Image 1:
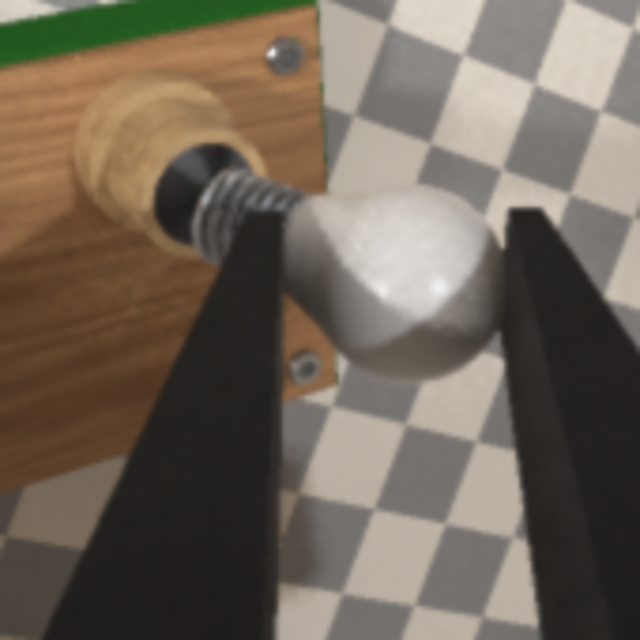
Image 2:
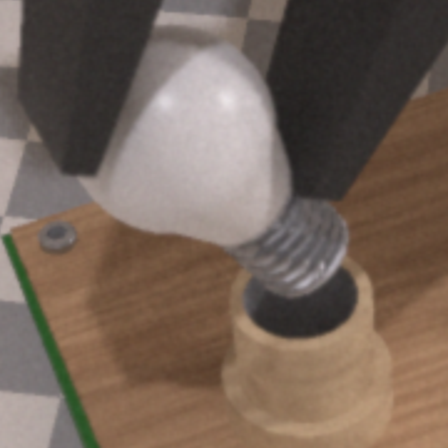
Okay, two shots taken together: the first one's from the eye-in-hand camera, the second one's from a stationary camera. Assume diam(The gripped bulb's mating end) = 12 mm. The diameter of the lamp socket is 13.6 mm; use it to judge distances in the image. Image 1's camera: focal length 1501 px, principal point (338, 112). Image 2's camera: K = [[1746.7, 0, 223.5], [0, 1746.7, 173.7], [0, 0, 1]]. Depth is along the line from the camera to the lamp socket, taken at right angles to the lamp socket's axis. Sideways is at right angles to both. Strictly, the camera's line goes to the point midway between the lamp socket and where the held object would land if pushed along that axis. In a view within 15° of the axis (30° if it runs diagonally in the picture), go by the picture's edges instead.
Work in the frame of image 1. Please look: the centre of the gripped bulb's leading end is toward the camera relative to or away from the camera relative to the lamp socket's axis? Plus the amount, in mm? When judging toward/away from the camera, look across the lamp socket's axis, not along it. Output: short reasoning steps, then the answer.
Image 1: leading end at (220, 213), lamp socket at (204, 194)
Image 2: leading end at (307, 254), lamp socket at (300, 296)
Let g be the gap along the axis, d the offset away from image 1's camera, and s the offset downward in image 1
s ≈ 0.4 mm
In image 1 it looks 2.8 mm out along the axis: 0.53 g + 0.85 d = 2.8
In image 2 it looks 1.1 mm across the axis (right is positive): -0.84 d + 0.55 s = 1.1
Solving: g = 7.0 mm, d = -1.0 mm
Answer: Toward, 1.0 mm

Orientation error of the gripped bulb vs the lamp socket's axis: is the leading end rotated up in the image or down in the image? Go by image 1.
Down

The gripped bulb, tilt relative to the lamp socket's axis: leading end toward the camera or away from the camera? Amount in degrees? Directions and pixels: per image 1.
Toward, 25 degrees
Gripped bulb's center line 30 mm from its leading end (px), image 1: (444, 296)
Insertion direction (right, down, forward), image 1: [-0.46, -0.31, 0.83]
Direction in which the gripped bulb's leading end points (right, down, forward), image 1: [-0.85, -0.27, 0.45]
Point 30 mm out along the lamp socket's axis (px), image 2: (284, 100)
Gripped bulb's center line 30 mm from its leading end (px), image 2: (145, 105)
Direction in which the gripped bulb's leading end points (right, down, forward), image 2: [0.59, 0.54, 0.60]
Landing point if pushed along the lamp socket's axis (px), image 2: (310, 297)
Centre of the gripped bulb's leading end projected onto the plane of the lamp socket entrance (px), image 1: (197, 192)

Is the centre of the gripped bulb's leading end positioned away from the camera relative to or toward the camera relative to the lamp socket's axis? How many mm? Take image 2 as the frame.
Toward, 0.2 mm

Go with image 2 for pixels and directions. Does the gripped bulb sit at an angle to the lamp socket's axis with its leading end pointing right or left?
Right
